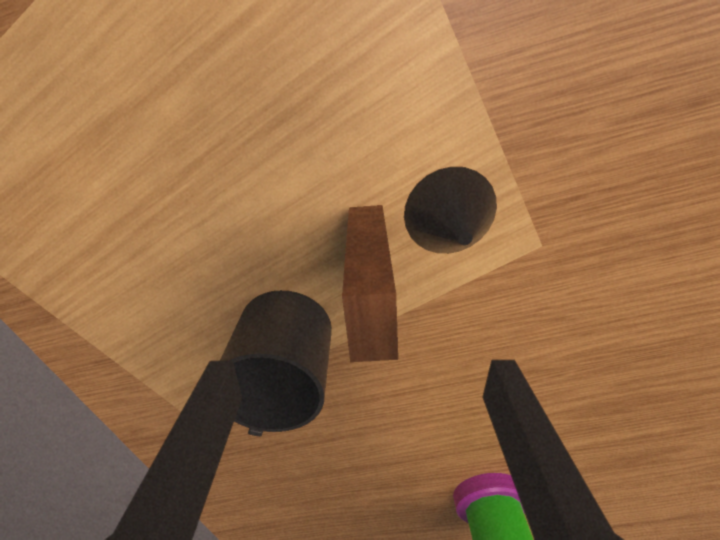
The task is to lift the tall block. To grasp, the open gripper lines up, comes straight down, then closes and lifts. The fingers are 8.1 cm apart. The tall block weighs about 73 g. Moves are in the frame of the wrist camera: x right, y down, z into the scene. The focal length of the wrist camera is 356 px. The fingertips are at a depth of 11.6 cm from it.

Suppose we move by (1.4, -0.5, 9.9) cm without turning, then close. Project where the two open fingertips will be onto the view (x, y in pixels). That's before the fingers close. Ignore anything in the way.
(317, 321) and (452, 320)

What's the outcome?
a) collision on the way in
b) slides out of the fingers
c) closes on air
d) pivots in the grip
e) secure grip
e
